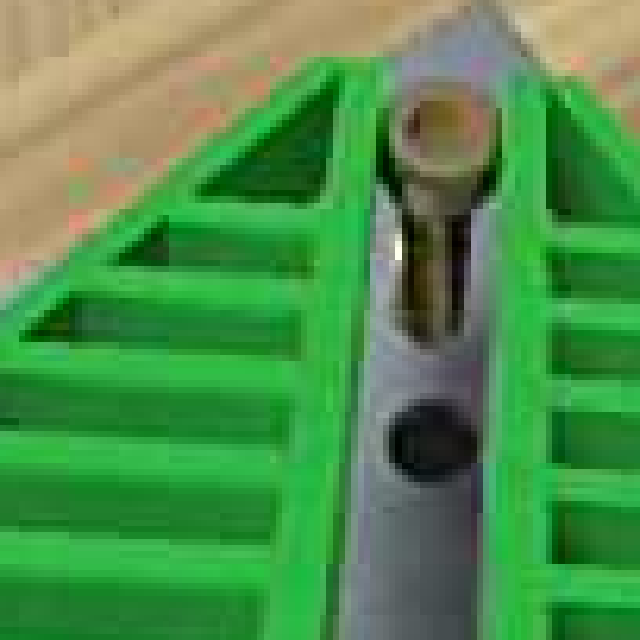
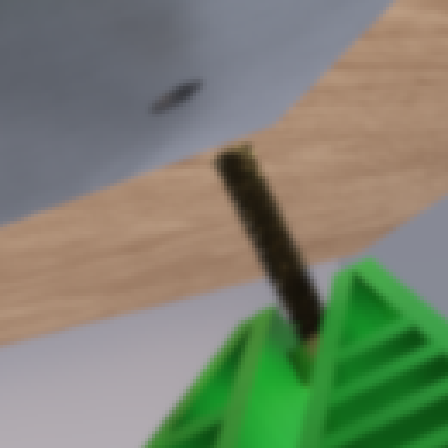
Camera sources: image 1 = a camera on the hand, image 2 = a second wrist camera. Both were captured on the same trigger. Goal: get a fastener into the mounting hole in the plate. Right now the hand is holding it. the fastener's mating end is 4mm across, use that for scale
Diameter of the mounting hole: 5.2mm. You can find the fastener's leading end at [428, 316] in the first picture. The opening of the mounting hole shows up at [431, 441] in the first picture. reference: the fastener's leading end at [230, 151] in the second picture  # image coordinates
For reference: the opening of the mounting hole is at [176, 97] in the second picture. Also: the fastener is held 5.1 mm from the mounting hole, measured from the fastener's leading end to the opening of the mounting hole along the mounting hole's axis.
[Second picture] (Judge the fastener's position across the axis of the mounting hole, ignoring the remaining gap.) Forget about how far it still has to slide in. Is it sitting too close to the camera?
No
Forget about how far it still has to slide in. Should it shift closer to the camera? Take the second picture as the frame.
Yes
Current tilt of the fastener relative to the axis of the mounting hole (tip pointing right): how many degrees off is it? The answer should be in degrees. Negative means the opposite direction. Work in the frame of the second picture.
+5
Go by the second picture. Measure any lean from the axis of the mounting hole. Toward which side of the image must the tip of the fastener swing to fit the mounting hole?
Left
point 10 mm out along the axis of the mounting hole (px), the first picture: [420, 367]
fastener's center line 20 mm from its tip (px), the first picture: [440, 144]
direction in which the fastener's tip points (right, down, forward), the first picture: [-0.10, 0.41, 0.91]
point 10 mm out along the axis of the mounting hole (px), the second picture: [235, 200]
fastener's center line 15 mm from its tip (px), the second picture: [304, 308]
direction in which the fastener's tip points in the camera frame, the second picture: [-0.43, -0.90, -0.02]
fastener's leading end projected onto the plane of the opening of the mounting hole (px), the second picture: [200, 100]
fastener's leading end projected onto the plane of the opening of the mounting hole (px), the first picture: [433, 355]
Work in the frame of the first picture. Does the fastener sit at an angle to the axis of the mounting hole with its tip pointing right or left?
left
